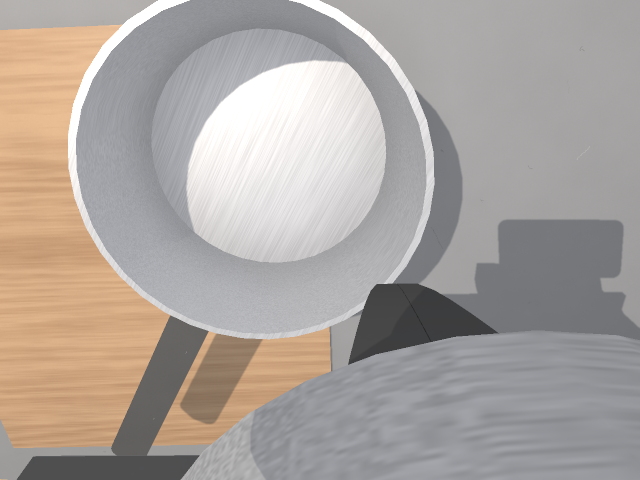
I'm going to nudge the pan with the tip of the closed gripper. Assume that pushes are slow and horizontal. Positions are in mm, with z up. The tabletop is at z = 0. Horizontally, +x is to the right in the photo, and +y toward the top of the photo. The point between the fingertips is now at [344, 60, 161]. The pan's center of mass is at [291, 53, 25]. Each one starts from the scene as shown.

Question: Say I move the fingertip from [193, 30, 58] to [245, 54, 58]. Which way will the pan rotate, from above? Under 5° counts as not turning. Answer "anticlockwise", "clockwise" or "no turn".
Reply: clockwise

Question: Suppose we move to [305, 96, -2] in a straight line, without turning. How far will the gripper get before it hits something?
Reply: About 155 mm

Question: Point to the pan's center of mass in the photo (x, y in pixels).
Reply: [259, 177]

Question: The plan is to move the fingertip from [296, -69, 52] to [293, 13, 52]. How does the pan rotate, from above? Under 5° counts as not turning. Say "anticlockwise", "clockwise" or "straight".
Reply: straight

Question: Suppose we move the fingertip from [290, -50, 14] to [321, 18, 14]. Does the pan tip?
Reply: No.

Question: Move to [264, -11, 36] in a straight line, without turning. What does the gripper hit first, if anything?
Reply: The pan

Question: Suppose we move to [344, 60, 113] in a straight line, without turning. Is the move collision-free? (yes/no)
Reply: yes

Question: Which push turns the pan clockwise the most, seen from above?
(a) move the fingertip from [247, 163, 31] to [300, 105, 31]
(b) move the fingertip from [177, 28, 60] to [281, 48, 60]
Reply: (a)
